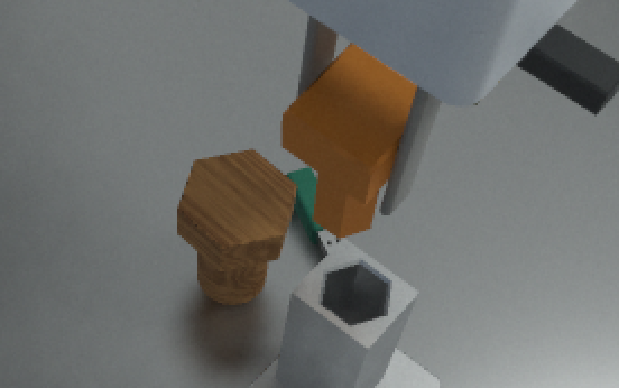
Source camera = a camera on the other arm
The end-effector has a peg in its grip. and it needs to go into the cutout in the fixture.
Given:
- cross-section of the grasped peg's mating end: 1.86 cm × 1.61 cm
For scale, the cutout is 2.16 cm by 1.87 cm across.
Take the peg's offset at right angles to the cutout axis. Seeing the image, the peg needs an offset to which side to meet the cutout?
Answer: The right

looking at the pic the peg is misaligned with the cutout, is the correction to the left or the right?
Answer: to the right

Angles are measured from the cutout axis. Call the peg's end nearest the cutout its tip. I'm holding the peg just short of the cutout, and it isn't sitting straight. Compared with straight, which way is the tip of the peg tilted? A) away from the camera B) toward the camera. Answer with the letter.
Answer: A

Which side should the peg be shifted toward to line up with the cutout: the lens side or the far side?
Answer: the lens side

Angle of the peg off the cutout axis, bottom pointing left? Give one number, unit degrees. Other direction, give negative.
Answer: -2
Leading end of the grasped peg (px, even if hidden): [343, 210]
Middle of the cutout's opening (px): [355, 292]
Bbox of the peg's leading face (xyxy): [315, 184, 372, 236]
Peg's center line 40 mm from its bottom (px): [357, 126]
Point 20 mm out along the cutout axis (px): [366, 256]
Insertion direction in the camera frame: [-0.04, 0.40, 0.91]
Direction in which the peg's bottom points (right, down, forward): [0.03, 0.32, 0.95]
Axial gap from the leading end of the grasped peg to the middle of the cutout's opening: 2.71 cm
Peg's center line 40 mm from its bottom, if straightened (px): [367, 114]
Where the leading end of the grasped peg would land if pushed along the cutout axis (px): [330, 262]
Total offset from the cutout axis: 1.23 cm
